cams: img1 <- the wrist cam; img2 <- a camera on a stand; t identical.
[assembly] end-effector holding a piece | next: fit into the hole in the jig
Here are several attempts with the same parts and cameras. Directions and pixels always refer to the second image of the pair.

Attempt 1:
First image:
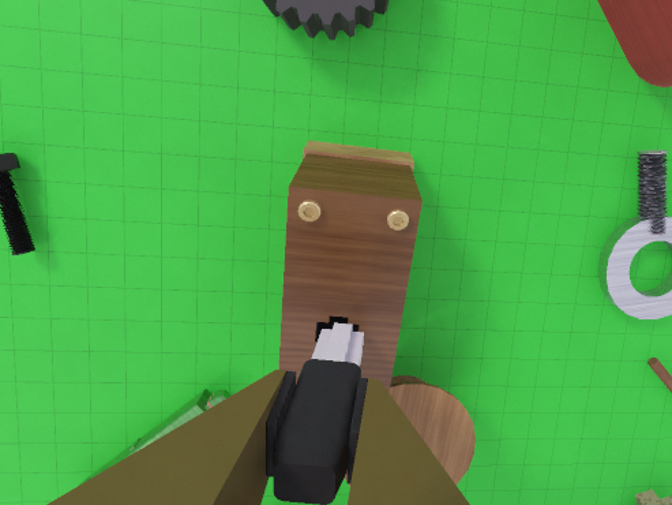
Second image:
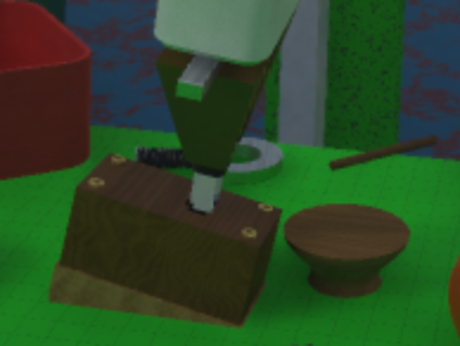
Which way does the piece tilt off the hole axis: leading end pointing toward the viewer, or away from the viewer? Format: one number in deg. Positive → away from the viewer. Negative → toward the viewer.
6

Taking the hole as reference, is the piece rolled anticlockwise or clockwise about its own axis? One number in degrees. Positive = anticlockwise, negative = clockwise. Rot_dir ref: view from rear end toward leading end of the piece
3

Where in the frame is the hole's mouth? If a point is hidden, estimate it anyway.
(200, 206)

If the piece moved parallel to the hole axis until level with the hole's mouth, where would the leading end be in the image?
(205, 205)

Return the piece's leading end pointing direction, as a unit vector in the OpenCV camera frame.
[-0.16, 0.94, 0.29]

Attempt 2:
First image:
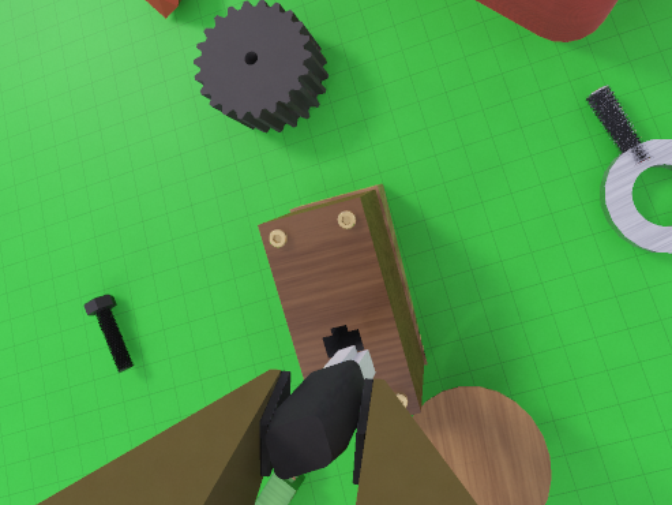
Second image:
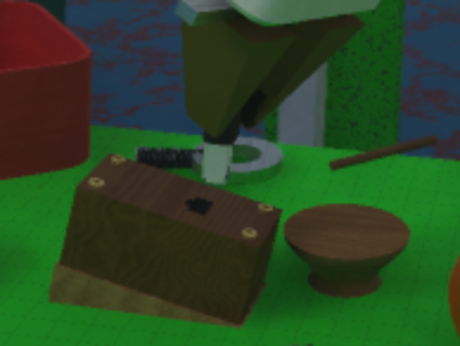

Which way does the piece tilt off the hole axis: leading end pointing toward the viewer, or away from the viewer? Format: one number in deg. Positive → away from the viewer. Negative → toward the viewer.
-2

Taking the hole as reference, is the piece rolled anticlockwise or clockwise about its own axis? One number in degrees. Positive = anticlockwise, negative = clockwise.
5

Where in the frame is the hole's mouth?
(200, 206)

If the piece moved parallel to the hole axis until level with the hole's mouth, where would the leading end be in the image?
(212, 203)

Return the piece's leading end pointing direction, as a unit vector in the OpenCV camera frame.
[-0.08, 0.98, 0.16]

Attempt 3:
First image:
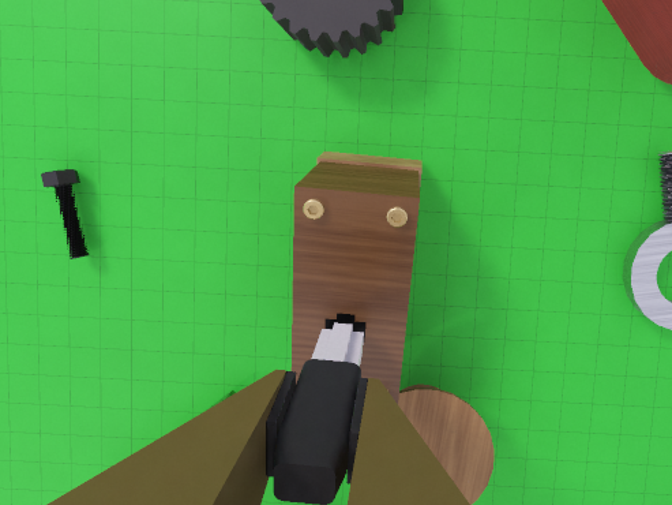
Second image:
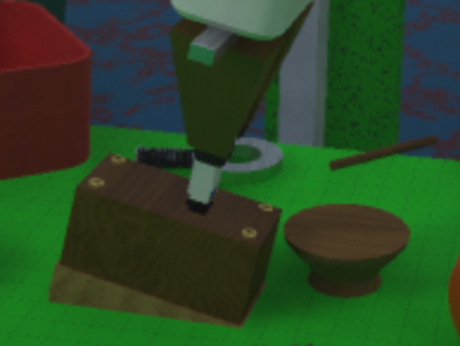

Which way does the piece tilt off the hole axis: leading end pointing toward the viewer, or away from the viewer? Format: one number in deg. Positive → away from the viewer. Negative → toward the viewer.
0

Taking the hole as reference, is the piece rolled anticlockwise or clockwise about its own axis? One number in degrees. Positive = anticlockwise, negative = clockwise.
0

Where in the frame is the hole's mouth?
(200, 206)

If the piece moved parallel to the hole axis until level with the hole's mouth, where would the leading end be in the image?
(200, 206)

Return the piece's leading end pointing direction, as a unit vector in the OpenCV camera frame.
[-0.24, 0.95, 0.19]

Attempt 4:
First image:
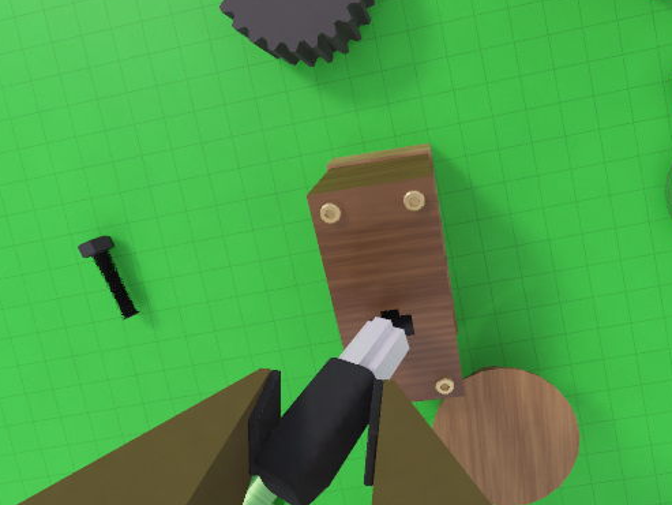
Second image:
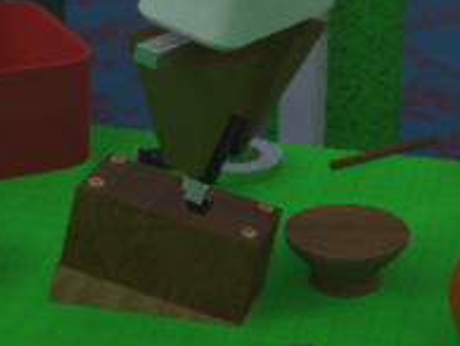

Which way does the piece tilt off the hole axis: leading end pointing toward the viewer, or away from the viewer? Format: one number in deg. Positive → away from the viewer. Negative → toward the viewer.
31

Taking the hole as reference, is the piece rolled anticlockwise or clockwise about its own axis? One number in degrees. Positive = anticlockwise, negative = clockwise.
2

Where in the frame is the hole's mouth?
(200, 206)

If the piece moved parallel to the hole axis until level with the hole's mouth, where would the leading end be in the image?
(194, 204)

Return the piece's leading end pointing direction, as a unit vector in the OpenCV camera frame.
[-0.25, 0.70, 0.67]

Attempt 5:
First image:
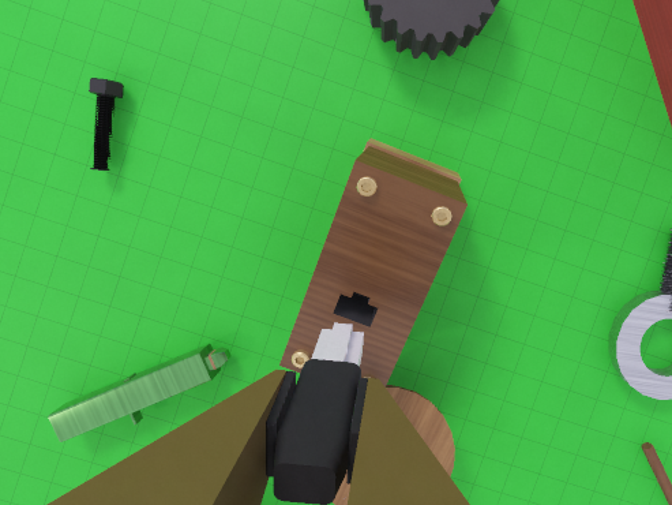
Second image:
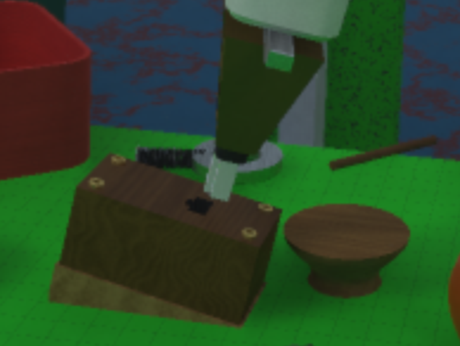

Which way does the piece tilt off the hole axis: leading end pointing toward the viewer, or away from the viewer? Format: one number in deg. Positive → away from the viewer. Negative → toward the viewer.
-1

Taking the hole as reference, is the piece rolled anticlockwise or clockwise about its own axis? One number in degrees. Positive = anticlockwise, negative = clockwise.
16

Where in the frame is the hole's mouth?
(200, 206)

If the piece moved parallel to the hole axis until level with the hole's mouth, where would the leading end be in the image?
(214, 211)

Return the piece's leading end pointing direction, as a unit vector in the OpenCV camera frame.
[-0.29, 0.94, 0.17]

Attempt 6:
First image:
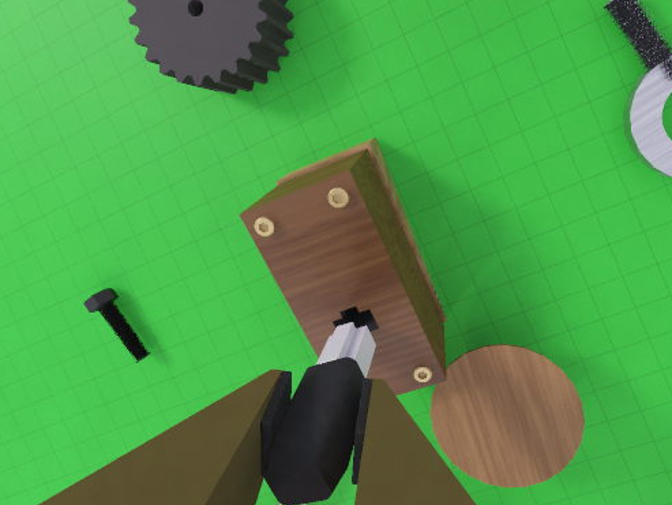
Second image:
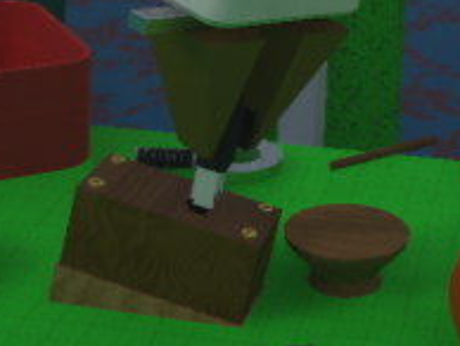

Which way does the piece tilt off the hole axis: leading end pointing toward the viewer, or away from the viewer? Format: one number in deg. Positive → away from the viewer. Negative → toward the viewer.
3

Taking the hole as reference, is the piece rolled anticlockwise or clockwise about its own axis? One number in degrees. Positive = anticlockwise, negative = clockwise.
-1

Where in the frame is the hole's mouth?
(200, 206)

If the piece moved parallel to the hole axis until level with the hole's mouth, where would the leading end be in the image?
(204, 208)

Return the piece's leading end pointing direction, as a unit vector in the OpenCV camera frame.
[-0.21, 0.95, 0.25]
